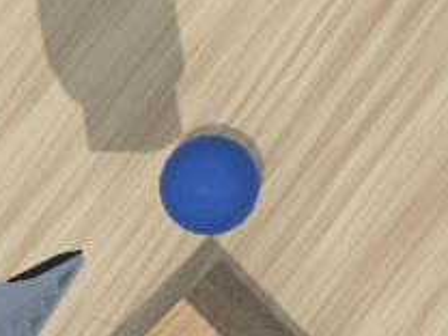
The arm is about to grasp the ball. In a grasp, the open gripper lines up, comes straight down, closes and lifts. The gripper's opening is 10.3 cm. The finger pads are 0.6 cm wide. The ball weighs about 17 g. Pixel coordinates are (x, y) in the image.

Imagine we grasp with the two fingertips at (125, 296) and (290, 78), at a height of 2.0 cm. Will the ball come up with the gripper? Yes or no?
Yes
